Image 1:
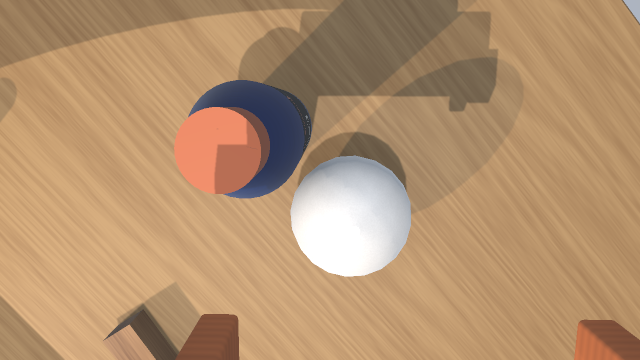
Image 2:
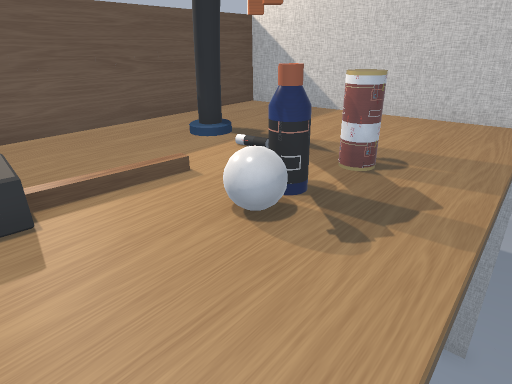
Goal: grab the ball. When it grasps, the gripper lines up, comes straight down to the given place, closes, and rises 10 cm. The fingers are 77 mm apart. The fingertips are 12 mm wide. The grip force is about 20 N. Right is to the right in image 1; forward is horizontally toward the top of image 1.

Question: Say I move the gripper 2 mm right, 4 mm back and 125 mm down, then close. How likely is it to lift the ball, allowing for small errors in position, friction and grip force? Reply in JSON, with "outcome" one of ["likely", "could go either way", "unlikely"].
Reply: {"outcome": "unlikely"}

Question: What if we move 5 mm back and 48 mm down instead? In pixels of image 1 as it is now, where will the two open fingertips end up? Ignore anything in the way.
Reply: [267, 282] and [496, 285]
